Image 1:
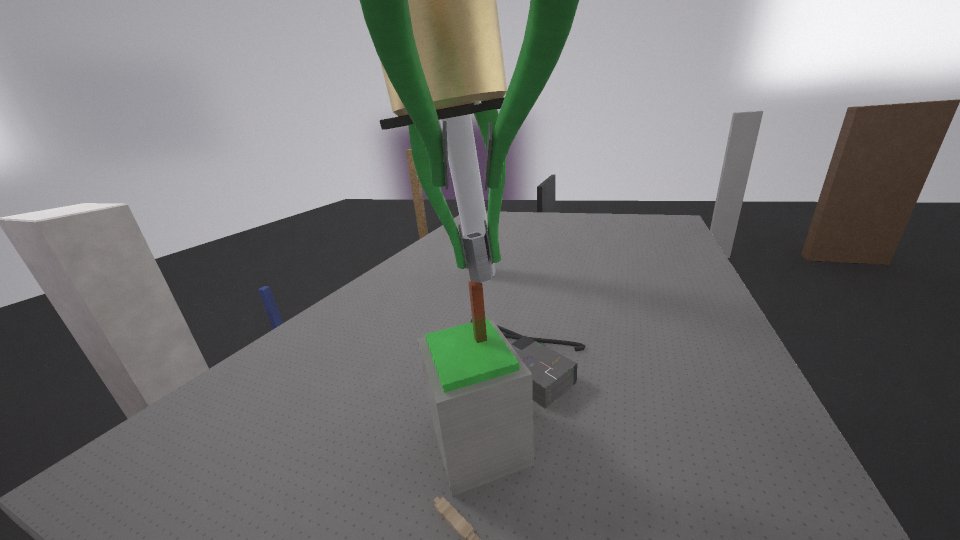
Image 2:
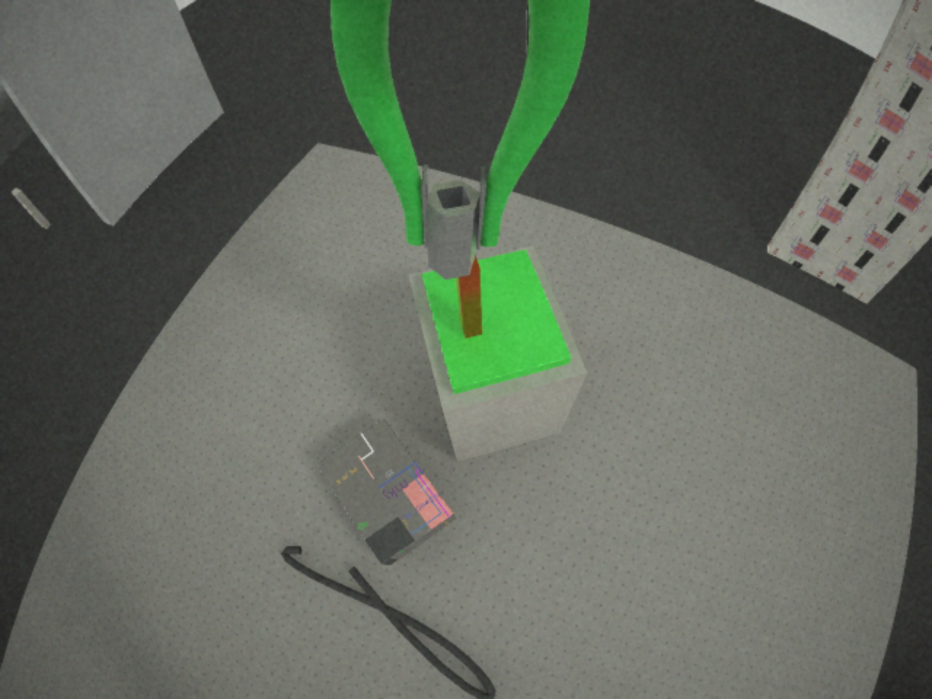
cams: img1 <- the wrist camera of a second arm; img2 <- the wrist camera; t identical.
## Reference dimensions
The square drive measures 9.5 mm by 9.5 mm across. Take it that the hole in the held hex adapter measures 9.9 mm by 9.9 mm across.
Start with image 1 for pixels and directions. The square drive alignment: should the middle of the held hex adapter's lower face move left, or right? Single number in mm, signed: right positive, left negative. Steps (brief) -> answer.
Bottom at (481, 277), square drive at (475, 282)
Gap along the axis ≈ 3.4 mm
Pushed straight on, it lands at (482, 281)
Its miss has a component of 7.1 px right
Scale that way ≈ 1.22 px/mm
Offset = 7.1 / 1.22 = 5.8 mm
=> -5.8

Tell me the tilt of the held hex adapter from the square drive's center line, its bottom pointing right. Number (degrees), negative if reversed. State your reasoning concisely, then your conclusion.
Bottom at (481, 277)
30 mm back along its center line: (475, 243)
If it were straight, that would be at (479, 242)
The difference has a component of 3.3 px left
At about 1.28 px/mm, that's 3.3 / 1.28 = 2.6 mm
Its tail end leans asin(2.6 / 30) = 5° that way, so its bottom points right
=> 5

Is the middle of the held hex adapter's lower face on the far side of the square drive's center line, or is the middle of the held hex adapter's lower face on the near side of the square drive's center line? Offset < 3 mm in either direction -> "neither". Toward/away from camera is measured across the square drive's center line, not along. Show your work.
Image 1: bottom at (481, 277), square drive at (475, 282)
Image 2: bottom at (451, 261), square drive at (466, 263)
Let g be the gap along the axis, d the offset away from image 1's camera, and s the offset to the right in image 1
s ≈ 5.8 mm
In image 1 it looks 3.8 mm out along the axis: 0.9 g + 0.43 d = 3.8
In image 2 it looks 1.1 mm out along the axis: 0.62 g - 0.78 d + 0.07 s = 1.1
Solving: g = 3.4 mm, d = 1.8 mm
=> neither

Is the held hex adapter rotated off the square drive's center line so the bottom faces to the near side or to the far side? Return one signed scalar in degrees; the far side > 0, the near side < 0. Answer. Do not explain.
0

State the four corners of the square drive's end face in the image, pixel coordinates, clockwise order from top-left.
(468, 281), (478, 279), (482, 283), (471, 286)

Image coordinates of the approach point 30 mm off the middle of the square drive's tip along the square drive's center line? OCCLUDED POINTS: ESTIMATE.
(472, 248)

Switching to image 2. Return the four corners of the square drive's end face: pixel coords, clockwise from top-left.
(452, 257), (474, 252), (480, 269), (458, 274)

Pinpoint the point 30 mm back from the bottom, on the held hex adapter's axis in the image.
(452, 210)

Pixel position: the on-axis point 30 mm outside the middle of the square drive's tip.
(462, 213)

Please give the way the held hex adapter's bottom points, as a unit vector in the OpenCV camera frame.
[-0.05, 0.45, 0.89]

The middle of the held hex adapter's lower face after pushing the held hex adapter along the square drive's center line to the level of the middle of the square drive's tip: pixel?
(452, 266)

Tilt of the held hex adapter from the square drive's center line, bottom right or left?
Left

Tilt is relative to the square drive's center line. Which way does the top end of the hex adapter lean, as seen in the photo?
Right
